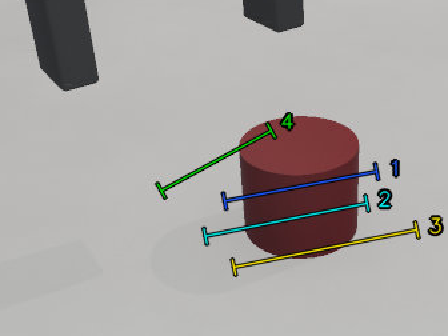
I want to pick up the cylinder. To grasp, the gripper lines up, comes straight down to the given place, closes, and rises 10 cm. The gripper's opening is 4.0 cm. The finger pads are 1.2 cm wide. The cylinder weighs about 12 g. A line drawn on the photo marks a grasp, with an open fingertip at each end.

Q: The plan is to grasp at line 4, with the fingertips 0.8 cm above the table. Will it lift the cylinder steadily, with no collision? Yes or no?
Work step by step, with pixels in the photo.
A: Open fingertips: [161, 190] and [271, 130]
Way in: clear.
Between the pads: nothing. They close 0.9 cm to the side of it.
Answer: No
